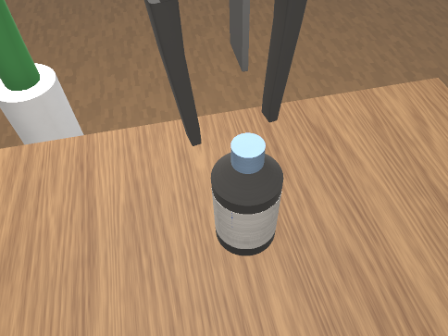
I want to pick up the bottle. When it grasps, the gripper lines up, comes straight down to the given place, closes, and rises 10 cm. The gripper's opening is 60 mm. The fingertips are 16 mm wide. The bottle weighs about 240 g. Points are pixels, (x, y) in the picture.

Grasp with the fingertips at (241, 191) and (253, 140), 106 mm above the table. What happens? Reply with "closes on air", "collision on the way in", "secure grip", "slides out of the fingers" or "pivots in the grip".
secure grip
